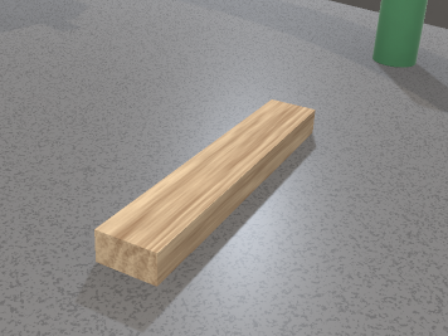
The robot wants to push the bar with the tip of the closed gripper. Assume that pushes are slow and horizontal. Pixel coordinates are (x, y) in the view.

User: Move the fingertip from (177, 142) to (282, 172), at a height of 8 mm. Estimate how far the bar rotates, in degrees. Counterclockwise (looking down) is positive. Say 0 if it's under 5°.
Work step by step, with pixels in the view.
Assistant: In the view, it goes mostly right.
The center of mass is at (228, 169).
The push's line passes above the center of mass.
Pushing right, above the center of mass, turns it clockwise.
Answer: -30
